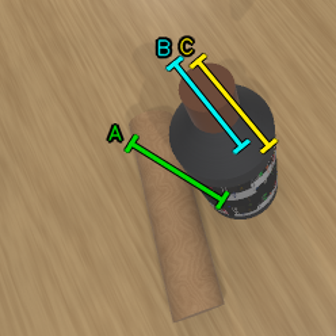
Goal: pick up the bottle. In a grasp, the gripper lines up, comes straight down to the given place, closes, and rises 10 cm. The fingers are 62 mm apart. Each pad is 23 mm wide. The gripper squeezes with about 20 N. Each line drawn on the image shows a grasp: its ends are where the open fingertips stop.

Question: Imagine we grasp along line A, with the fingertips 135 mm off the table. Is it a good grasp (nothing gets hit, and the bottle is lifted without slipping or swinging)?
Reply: No
